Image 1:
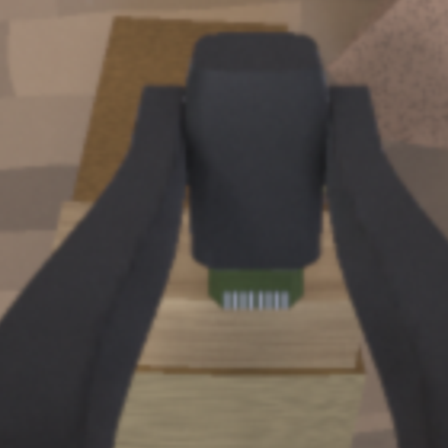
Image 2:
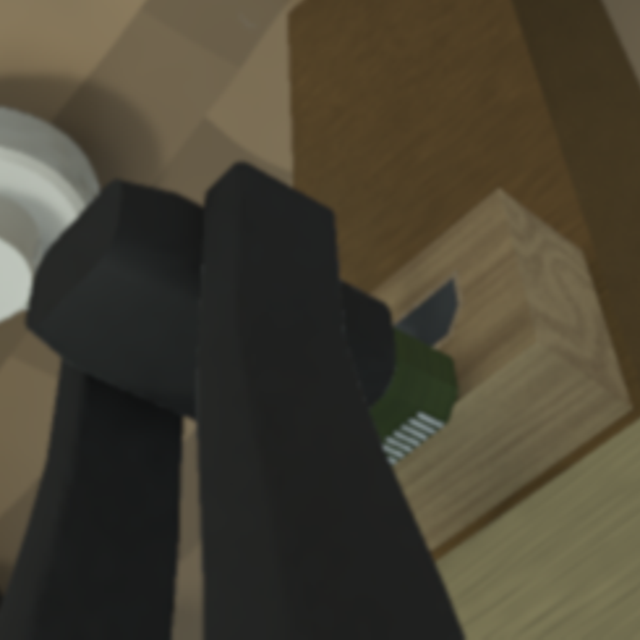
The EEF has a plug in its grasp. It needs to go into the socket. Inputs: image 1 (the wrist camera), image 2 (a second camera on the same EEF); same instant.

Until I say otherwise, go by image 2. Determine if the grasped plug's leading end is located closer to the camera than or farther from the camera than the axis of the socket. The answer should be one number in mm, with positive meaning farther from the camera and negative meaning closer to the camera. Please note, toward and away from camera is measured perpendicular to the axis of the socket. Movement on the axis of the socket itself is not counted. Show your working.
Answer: Image 2: tip at (414, 420), socket at (412, 336)
Image 1: tip at (255, 294), socket at (256, 250)
Let g be the gap along the axis, d the offset away from image 2's camera, and s the offset downward in image 2
s ≈ 8.0 mm
In image 2 it looks -5.1 mm out along the axis: 0.83 g + 0.55 d - 0.02 s = -5.1
In image 1 it looks 0.6 mm across the axis (right is positive): -0.66 d - 0.75 s = 0.6
Solving: g = 0.7 mm, d = -10.0 mm
=> -10.0
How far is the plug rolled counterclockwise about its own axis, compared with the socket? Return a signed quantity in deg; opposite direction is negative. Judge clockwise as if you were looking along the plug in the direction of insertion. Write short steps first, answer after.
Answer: Across its tip, its midline runs from (371, 454) to (459, 385)
Matched to the socket, that would run from (371, 457) to (458, 382)
So it's rolled about 3° clockwise
=> -3
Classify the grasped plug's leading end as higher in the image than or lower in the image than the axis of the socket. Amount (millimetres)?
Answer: 8.0 mm lower
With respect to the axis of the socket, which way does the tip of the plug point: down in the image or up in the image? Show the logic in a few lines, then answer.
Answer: Tip at (414, 420)
30 mm back along its center line: (201, 316)
If it were straight, that would be at (213, 293)
The difference has a component of 26.5 px down in the image
At about 9.81 px/mm, that's 26.5 / 9.81 = 2.7 mm
Its tail end leans asin(2.7 / 30) = 5° that way, so its tip points up in the image
=> Up
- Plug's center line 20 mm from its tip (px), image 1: (255, 200)
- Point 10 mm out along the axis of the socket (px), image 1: (260, 204)
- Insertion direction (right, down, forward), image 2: [0.73, 0.57, 0.36]
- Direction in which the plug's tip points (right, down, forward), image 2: [0.78, 0.50, 0.38]
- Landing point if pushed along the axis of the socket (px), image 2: (418, 423)
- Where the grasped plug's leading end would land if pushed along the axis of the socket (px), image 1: (255, 297)
